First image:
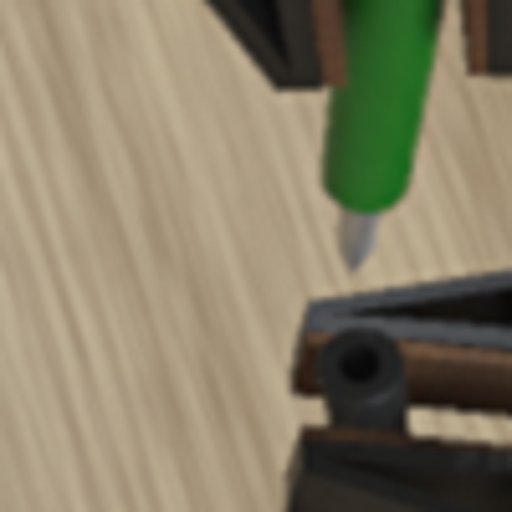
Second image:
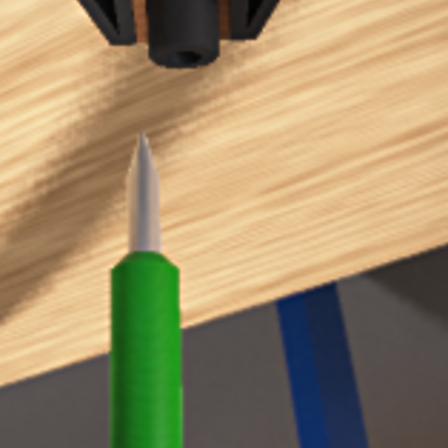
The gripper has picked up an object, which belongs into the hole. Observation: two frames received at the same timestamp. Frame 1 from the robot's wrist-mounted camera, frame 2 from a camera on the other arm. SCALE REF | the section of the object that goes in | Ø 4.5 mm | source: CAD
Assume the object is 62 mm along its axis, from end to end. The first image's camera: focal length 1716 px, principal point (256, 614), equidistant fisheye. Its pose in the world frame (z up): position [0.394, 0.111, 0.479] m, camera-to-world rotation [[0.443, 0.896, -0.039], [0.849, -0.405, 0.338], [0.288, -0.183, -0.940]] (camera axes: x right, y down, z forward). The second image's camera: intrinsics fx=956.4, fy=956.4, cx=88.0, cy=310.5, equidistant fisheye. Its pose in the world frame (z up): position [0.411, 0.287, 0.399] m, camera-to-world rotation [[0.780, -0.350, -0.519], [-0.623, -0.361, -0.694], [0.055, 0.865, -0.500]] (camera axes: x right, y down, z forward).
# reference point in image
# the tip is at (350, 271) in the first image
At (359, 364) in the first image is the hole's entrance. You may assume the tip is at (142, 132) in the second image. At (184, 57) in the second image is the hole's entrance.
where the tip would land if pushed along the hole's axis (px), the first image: (357, 315)
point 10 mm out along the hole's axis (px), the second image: (187, 124)
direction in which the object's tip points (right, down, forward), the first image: [-0.02, 0.30, 0.95]
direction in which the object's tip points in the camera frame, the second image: [0.00, -0.97, 0.24]

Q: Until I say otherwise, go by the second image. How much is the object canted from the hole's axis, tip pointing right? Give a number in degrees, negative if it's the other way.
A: 0.4
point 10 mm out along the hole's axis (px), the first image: (354, 325)
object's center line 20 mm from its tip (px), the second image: (144, 268)

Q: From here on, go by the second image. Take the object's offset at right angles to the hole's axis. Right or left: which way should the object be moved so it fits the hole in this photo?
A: right
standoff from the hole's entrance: 11 mm

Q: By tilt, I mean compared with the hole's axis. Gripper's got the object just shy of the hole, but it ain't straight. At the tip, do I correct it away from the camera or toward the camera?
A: Toward

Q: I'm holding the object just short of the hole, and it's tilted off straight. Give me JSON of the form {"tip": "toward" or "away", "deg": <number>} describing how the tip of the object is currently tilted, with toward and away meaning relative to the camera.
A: {"tip": "away", "deg": 8.3}
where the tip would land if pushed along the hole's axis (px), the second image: (139, 60)

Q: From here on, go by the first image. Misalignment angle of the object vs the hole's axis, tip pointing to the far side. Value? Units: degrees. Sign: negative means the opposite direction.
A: 1.1

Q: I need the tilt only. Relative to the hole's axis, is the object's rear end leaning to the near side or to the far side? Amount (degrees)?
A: 1.1 degrees to the near side
